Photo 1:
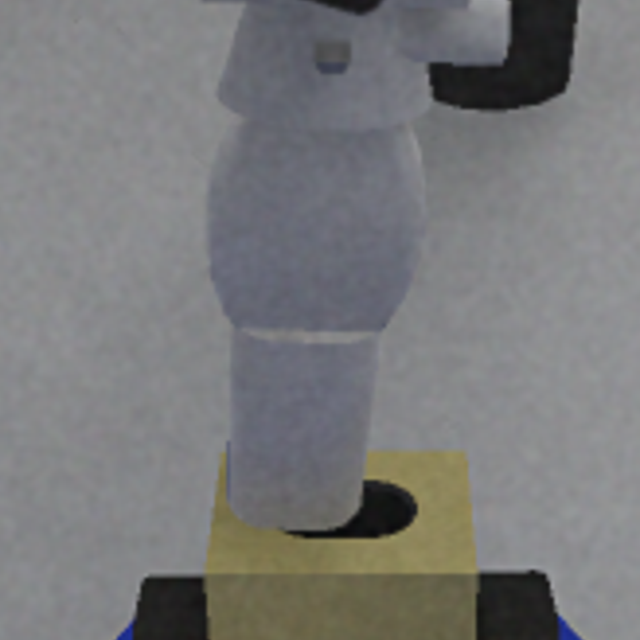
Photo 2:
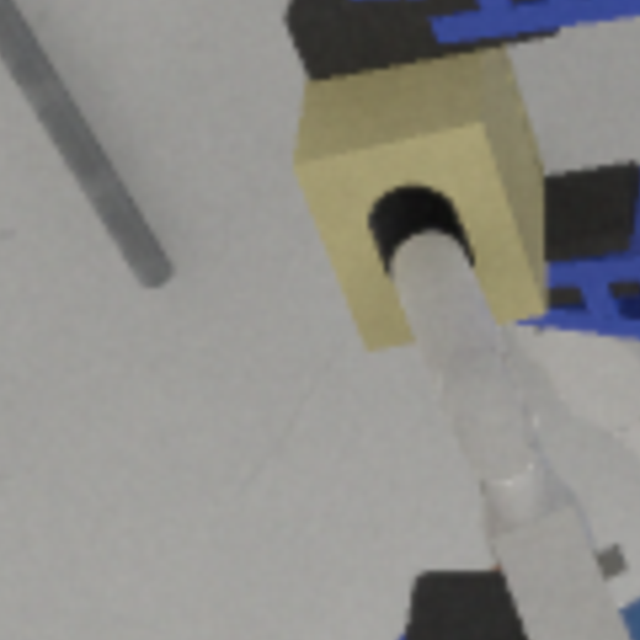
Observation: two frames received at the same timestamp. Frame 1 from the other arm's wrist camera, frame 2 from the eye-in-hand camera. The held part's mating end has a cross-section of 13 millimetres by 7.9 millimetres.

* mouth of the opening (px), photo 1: [341, 508]
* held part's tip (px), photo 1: [293, 499]
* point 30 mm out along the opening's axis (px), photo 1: [335, 228]
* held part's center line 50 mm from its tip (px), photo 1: [326, 67]
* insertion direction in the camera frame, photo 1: [0.04, 0.85, 0.52]
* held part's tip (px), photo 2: [436, 284]
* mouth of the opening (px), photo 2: [421, 242]
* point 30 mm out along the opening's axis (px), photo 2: [407, 432]
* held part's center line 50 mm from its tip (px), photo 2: [546, 554]
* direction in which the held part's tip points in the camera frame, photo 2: [-0.20, -0.44, 0.87]
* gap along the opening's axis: 1 mm
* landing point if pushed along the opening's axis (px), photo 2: [436, 276]
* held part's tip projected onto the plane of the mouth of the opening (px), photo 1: [293, 510]
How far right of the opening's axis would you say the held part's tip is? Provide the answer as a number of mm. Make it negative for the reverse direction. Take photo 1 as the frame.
-5
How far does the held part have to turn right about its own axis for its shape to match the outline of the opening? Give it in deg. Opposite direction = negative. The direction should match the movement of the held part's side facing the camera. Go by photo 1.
-3
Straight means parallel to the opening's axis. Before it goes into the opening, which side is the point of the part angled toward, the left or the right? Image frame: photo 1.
It's angled toward the left.
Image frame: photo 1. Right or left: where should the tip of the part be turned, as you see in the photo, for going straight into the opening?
right
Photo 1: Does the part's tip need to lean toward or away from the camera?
It needs to lean toward the camera.
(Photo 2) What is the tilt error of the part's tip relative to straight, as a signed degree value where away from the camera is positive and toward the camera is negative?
+10°
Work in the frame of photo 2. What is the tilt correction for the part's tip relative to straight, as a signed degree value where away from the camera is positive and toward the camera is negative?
-10°
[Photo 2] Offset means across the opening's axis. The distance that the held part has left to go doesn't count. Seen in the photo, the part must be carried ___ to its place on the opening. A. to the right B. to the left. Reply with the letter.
B
